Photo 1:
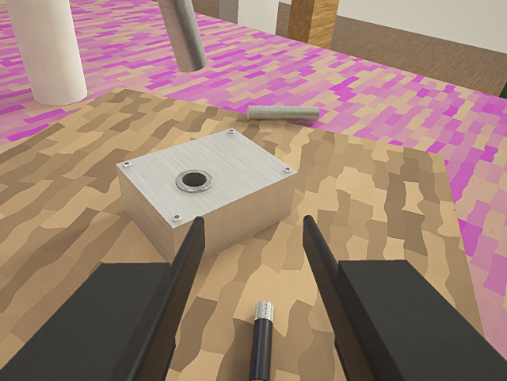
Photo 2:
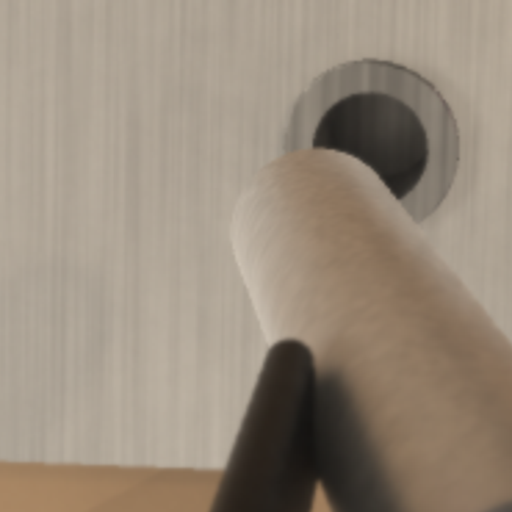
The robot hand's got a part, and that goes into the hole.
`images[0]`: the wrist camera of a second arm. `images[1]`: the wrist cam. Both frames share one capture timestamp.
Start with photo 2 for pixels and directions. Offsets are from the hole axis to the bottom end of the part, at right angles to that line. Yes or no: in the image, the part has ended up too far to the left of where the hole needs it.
Yes
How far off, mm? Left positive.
1.3 mm
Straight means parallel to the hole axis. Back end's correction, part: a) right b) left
b
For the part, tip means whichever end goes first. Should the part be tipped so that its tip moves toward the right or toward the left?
Its tip should move toward the right.
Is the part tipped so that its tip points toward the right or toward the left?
Its tip points toward the left.
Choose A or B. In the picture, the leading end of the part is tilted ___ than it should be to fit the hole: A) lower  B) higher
B
